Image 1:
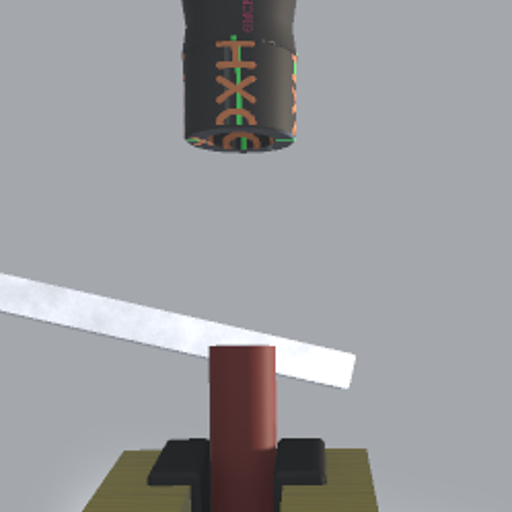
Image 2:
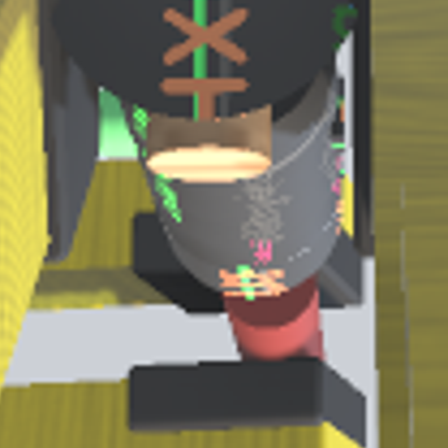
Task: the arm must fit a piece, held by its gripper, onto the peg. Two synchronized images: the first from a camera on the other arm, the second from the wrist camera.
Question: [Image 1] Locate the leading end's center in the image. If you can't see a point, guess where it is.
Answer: [240, 140]
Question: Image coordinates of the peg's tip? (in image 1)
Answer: [242, 346]
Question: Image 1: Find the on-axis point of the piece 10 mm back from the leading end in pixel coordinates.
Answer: [239, 58]
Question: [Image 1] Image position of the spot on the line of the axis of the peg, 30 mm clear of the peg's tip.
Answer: [239, 102]
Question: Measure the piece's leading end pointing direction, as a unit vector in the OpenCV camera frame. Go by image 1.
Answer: [0.01, 1.00, 0.06]
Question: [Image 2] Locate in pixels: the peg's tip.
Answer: [268, 281]
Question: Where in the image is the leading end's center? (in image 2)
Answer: [253, 208]
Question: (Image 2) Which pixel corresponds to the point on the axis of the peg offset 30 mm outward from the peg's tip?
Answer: [250, 192]
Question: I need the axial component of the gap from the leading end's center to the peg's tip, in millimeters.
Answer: 25.3
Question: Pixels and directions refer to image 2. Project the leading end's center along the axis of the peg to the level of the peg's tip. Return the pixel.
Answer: [267, 281]
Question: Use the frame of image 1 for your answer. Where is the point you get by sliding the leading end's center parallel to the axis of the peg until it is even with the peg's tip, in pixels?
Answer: [242, 346]
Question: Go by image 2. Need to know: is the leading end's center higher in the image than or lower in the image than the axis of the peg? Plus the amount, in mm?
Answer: 0.1 mm lower
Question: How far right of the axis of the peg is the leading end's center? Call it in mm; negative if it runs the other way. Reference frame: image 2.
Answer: 0.0
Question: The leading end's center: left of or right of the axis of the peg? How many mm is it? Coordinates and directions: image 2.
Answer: 0.0 mm
